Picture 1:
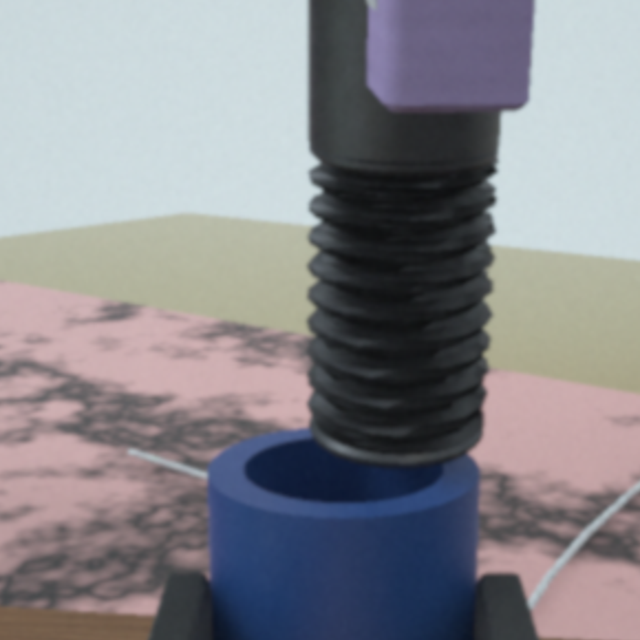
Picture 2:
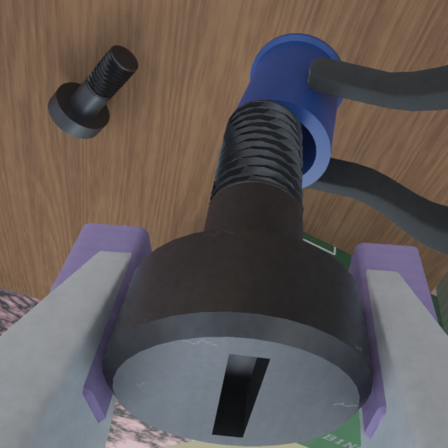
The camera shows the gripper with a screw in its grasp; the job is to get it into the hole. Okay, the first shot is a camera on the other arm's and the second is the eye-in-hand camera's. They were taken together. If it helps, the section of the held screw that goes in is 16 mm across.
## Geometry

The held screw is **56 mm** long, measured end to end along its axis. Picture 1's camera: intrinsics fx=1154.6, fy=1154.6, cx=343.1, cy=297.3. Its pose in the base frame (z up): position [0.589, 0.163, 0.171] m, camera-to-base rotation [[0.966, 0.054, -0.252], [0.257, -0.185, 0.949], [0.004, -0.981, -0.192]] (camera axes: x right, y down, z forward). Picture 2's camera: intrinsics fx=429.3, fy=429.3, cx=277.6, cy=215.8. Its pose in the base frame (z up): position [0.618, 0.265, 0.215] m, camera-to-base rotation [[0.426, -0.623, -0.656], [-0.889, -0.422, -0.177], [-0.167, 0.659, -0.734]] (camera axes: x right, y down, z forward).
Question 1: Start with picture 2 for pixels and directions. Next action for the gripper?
Swing the screw's rear end 8 deg to the left, pivoting on its tip. Shift the screw 3.7 mm to the right and 4.3 mm away from the viewer. Then push it straight in.
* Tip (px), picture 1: (395, 431)
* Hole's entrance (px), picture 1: (343, 466)
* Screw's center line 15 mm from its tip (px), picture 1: (400, 269)
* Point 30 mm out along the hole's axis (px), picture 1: (343, 114)
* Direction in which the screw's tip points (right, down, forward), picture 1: [-0.01, 0.95, 0.33]
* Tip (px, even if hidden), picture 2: (263, 132)
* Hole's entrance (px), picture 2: (276, 149)
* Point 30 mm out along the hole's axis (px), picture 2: (246, 248)
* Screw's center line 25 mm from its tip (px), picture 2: (255, 215)
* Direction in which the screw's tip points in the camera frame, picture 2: [0.03, -0.68, 0.73]
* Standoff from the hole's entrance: 2.2 mm
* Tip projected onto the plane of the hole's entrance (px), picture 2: (265, 127)
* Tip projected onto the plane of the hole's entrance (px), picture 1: (395, 454)
